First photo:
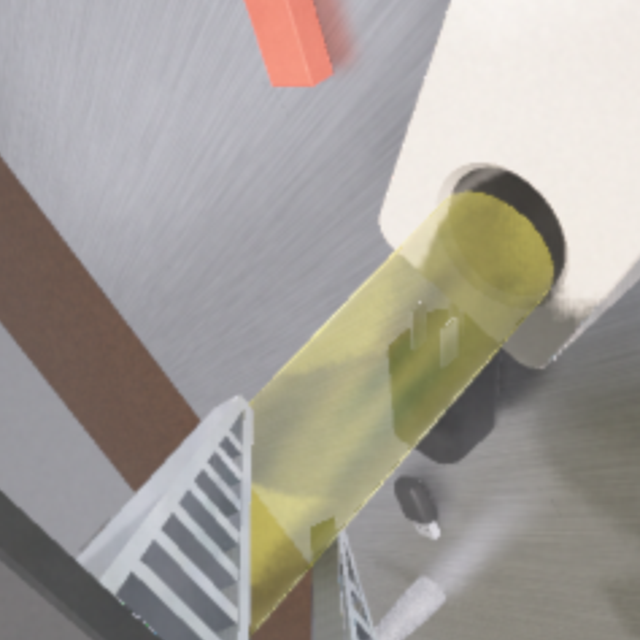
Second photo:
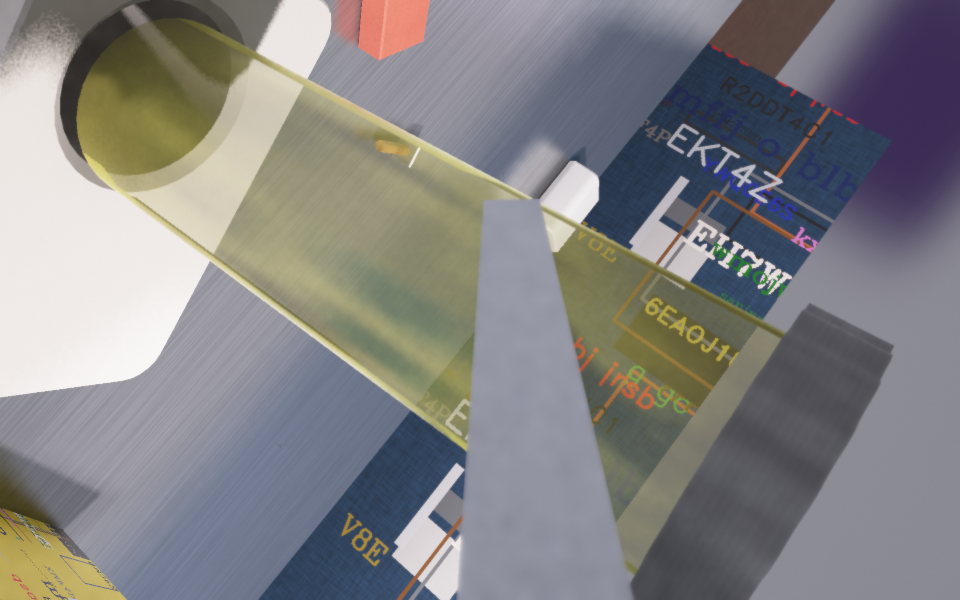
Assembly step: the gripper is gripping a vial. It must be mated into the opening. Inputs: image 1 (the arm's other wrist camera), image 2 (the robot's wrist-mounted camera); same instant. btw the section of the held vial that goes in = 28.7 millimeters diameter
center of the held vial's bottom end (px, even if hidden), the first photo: x=494, y=248
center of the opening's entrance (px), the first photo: x=498, y=239
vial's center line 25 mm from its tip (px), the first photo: x=420, y=328
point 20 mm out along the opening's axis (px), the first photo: x=435, y=290
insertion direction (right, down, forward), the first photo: [0.72, -0.61, 0.33]
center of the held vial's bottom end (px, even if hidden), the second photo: x=166, y=111
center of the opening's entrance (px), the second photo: x=161, y=98
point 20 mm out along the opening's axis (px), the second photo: x=248, y=163
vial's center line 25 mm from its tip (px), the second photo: x=273, y=178
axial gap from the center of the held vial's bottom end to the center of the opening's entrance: 3 mm
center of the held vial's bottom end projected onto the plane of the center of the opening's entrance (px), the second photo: x=154, y=101
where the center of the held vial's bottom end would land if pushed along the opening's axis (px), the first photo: x=503, y=240

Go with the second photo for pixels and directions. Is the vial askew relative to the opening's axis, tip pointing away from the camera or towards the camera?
away

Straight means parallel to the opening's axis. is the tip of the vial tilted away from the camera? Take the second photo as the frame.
yes

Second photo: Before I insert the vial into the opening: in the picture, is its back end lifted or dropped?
Lifted

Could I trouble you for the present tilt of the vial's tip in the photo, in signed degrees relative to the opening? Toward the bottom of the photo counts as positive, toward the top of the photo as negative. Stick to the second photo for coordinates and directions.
+3.5°

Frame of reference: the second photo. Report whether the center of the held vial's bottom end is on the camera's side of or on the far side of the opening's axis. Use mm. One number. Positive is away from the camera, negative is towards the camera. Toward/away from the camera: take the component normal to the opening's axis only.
-1
